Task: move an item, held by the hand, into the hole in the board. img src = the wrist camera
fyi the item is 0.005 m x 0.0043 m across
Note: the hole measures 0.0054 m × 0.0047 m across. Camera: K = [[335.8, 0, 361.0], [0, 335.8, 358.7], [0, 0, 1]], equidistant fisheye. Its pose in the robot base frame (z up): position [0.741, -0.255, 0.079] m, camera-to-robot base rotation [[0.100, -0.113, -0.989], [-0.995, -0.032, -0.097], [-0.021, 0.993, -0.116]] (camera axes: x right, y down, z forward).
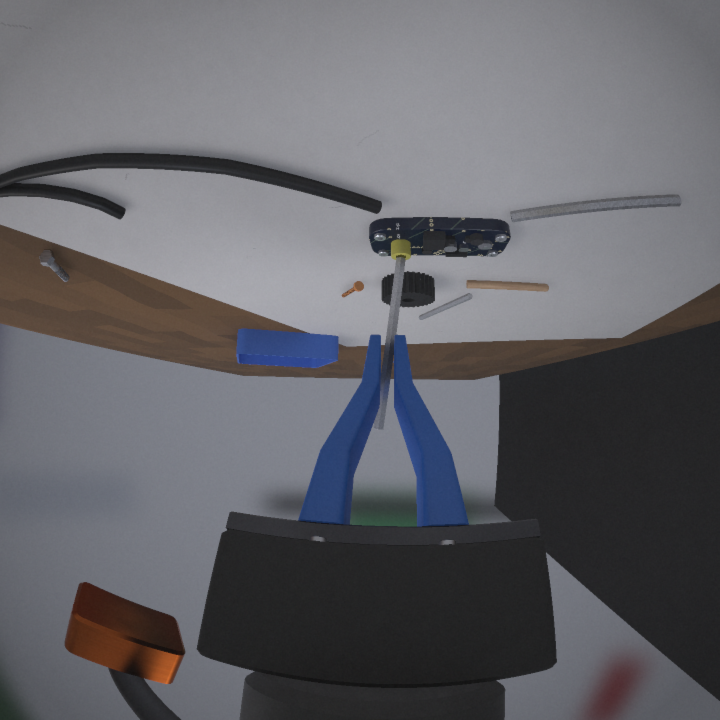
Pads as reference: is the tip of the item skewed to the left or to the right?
Right
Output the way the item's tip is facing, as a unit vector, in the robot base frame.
[0.01, -0.12, -0.99]
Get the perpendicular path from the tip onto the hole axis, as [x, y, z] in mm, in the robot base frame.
[1.2, 0.2, 0.0]
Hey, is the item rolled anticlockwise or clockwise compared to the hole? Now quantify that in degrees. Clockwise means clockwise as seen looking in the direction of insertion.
Hard to tell from this view: somewhere between 13 degrees clockwise and 31 degrees anticlockwise. I'd look again from closer, or from another side.
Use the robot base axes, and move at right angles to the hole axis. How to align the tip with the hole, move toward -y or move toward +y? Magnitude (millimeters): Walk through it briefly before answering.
Move to the right ≈ 0.1 mm, along [0.22, -0.98, 0.00]
Move further from the camera ≈ -1.2 mm, along [-0.98, -0.22, 0.00]
y: 0.1 × -0.98 + -1.2 × -0.22 = 0.2 mm
So: 0.2 mm +y
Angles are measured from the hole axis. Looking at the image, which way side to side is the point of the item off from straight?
Right
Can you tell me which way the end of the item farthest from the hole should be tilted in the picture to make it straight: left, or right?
Right
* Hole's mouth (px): (401, 256)
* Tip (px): (400, 258)
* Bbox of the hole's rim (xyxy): [395, 254, 406, 259]
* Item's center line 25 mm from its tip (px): (394, 308)
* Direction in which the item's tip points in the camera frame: [0.14, -0.98, 0.11]
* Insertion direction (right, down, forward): [0.02, -0.99, 0.12]
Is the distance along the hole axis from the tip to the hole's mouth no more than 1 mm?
Yes
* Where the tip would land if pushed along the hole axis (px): (400, 257)
